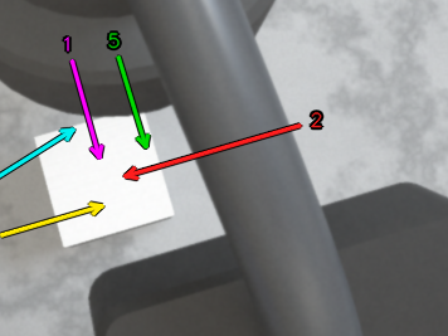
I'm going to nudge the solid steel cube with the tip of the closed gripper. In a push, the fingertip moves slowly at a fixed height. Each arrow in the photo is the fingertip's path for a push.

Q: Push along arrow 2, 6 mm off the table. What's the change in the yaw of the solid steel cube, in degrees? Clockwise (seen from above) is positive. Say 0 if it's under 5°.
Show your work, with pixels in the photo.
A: The push goes from (299, 125) to (125, 176).
In the photo, it goes mostly left.
The center of mass is at (105, 180).
The push's line passes through the center of mass.
Pushing left, through the center of mass, slides it with almost no turn.
Answer: 0
